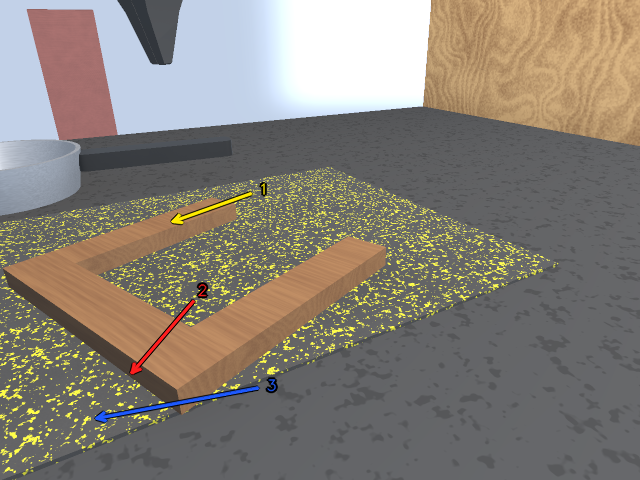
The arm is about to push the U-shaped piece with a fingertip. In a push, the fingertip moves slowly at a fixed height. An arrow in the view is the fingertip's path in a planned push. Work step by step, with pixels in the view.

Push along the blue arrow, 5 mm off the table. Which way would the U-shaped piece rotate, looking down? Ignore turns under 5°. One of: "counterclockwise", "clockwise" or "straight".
Center of mass: (179, 277)
Path: (257, 388) to (96, 418)
Looking along the push, its line passes 87 mm left of the center of mass.
Pushing on the left turns it clockwise.
Answer: clockwise
